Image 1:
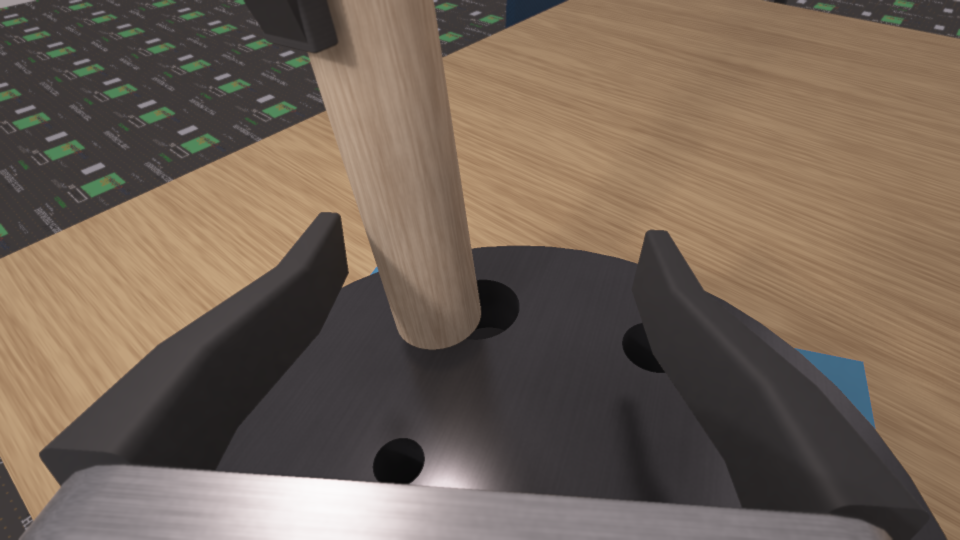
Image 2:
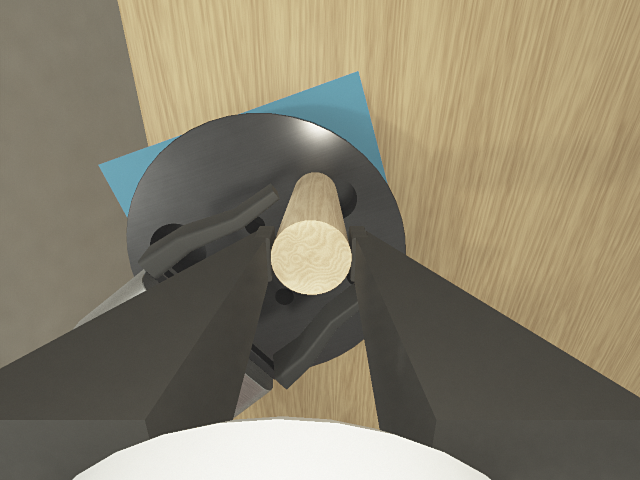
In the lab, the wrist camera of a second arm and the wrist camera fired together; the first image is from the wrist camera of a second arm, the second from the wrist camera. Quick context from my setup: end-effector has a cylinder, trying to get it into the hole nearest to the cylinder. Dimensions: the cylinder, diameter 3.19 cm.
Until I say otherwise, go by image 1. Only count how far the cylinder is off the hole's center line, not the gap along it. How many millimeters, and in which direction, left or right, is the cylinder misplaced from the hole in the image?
15.7 mm, left

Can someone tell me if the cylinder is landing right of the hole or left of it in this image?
It's landing left of it.

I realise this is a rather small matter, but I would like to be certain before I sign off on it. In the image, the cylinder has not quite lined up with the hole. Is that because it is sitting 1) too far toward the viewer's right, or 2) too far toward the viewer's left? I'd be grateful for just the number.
2

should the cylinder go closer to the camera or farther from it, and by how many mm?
farther from the camera, 5.9 mm

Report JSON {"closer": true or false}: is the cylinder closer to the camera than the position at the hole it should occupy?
{"closer": true}
